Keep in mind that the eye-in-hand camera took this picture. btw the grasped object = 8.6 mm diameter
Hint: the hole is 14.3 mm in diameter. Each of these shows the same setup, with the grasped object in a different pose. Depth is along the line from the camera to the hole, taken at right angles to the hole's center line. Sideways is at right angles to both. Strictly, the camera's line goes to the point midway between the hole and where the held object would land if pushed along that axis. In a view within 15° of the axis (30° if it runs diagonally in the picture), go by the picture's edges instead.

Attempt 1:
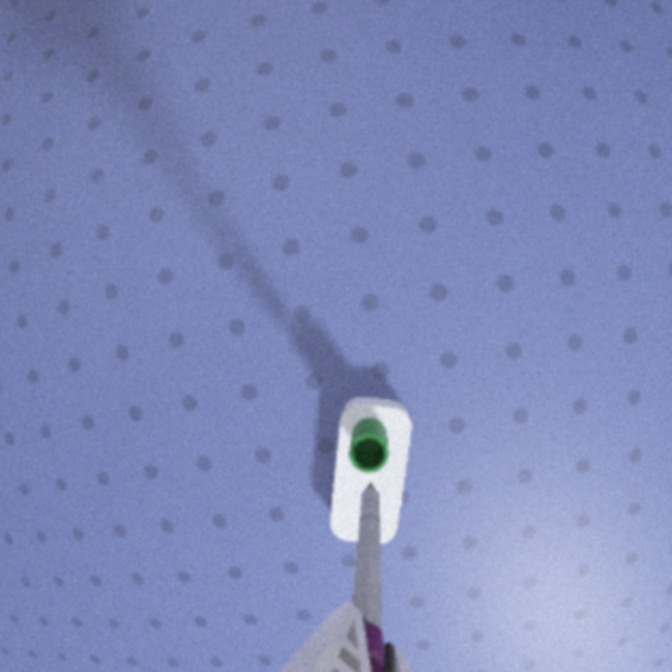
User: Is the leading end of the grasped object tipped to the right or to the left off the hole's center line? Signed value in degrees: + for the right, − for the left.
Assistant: 0
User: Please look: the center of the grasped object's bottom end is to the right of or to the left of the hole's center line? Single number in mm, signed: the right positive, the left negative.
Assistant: 1.5
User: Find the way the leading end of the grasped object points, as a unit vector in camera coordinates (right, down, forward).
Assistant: [0.01, -0.23, 0.97]
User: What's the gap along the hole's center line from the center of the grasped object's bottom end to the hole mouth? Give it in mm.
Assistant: Hard to tell at this size: about 0 to 13 mm. A closer look would help.

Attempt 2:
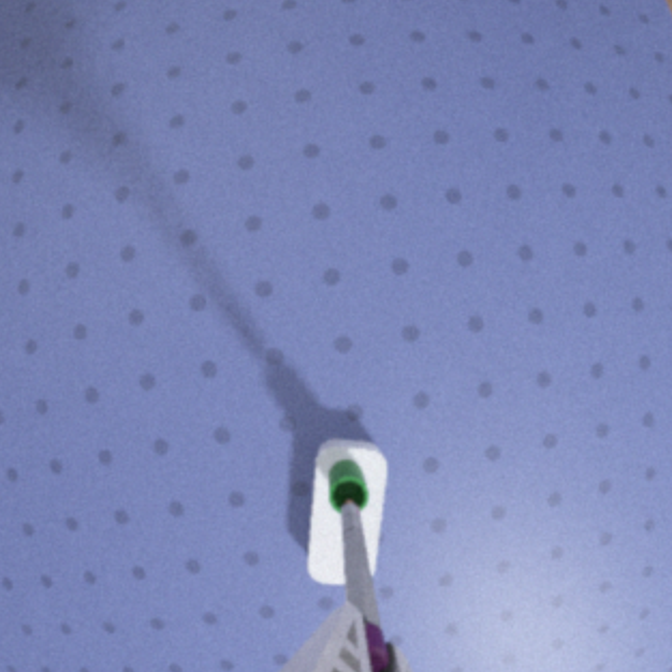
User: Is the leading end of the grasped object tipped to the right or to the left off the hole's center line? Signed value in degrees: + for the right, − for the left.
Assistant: 0
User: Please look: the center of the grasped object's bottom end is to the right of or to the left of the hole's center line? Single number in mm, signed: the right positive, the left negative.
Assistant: -0.3
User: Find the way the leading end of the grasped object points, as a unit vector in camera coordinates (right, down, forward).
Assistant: [-0.08, -0.16, 0.98]
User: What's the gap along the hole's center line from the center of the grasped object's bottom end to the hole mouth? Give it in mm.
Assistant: Hard to tell at this size: about 0 to 8 mm. A closer look would help.

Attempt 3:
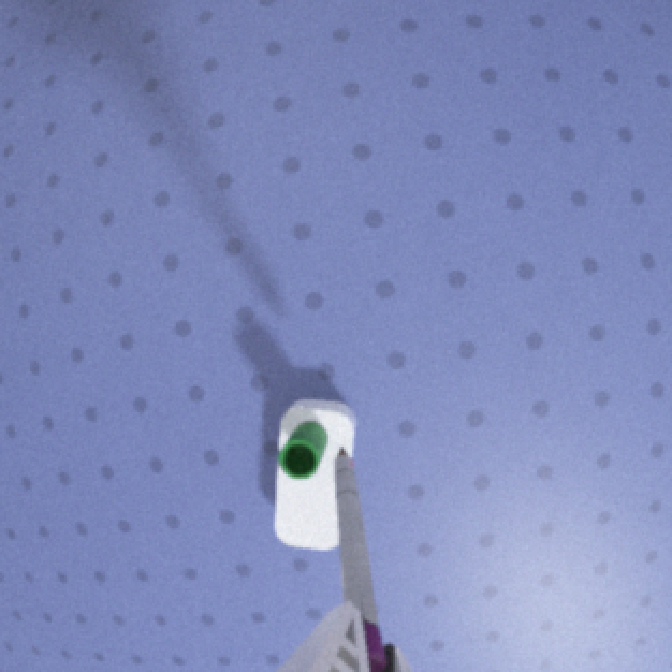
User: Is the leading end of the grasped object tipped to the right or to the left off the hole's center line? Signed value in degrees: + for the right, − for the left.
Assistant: -10
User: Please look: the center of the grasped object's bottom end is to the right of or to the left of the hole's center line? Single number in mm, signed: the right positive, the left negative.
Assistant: 14.3
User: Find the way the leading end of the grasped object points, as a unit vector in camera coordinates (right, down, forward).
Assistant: [-0.10, -0.37, 0.92]
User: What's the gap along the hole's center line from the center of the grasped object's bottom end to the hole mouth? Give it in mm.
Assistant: Hard to tell at this size: about 0 to 5 mm. A closer look would help.

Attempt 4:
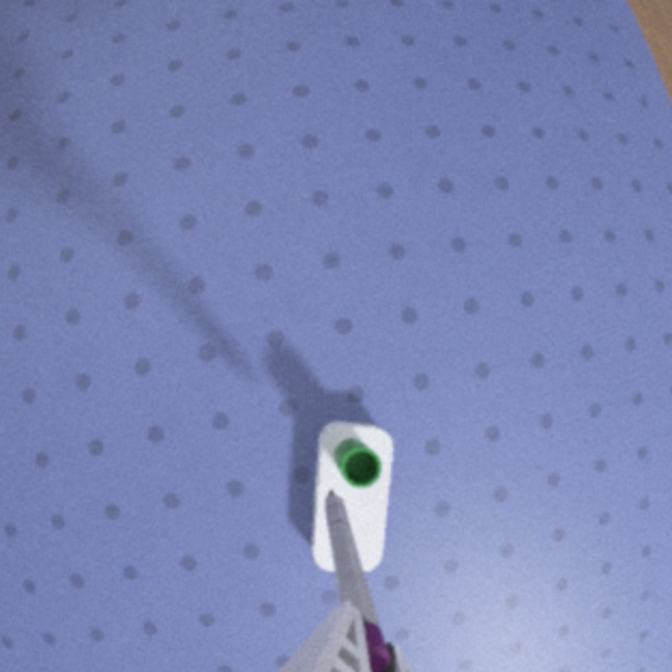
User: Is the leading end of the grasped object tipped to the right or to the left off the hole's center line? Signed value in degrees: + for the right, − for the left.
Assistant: 1
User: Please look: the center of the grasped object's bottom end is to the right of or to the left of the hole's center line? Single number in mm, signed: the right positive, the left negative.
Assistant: -13.6
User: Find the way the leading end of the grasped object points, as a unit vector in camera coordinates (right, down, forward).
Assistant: [-0.15, -0.20, 0.97]
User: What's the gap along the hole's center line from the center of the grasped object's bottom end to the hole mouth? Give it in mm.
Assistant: Hard to tell from nearly end-on: about 0 to 4 mm. A side view would help.

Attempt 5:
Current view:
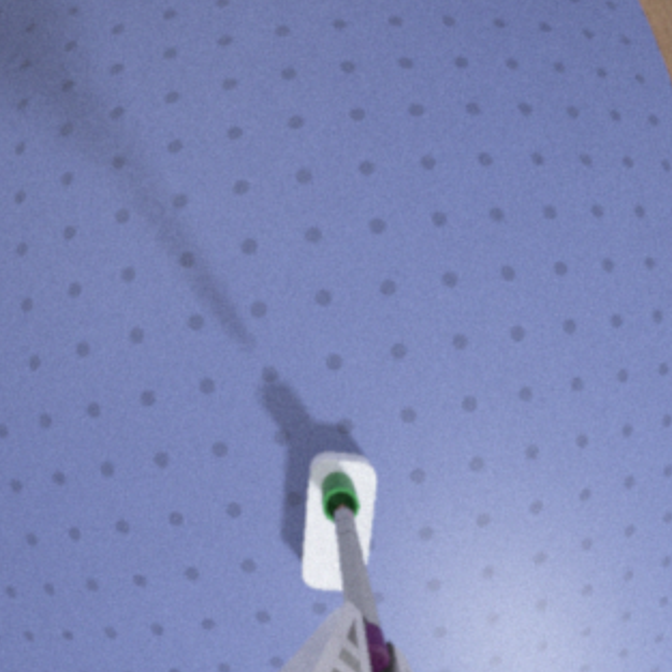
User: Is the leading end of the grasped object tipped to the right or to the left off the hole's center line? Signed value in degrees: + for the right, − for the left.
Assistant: 0
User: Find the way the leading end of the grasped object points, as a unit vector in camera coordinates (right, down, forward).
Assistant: [-0.11, -0.13, 0.98]
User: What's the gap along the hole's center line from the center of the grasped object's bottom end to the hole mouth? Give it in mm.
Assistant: Hard to tell at this size: about 0 to 21 mm. A closer look would help.

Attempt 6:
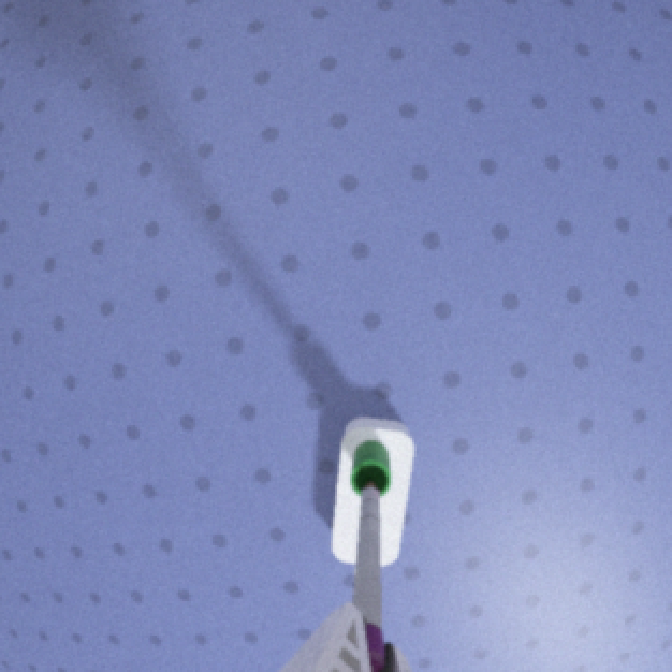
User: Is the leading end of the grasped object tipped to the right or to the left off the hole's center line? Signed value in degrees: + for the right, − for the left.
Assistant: 0
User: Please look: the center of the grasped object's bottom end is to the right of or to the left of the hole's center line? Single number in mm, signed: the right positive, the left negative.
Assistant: 0.0
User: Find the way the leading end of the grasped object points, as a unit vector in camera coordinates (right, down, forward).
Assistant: [0.01, -0.23, 0.97]
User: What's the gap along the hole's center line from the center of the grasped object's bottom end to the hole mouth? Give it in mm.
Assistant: Hard to tell at this size: about 0 to 5 mm. A closer look would help.

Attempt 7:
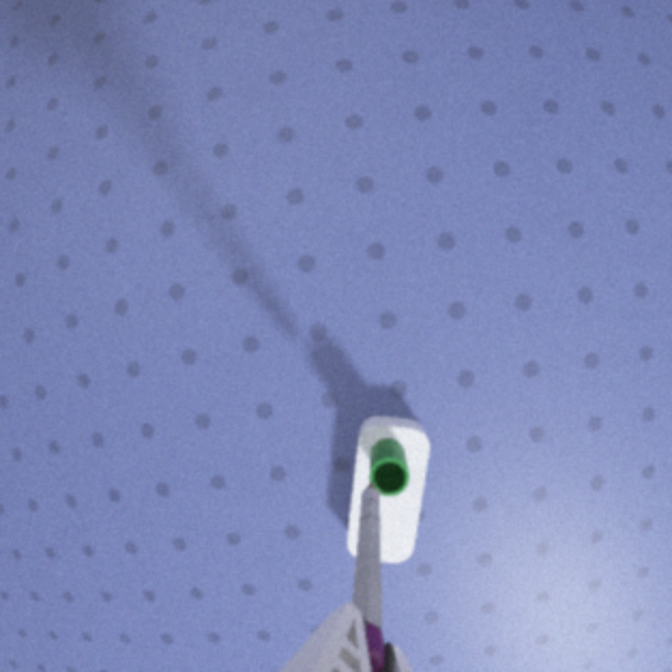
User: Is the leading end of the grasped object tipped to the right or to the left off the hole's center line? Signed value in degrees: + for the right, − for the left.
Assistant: 0
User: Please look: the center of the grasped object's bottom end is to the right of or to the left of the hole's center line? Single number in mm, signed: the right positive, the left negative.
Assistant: -8.1
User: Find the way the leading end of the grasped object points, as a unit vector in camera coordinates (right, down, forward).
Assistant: [0.01, -0.23, 0.97]
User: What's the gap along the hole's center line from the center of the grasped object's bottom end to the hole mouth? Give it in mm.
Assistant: Hard to tell at this size: about 0 to 9 mm. A closer look would help.
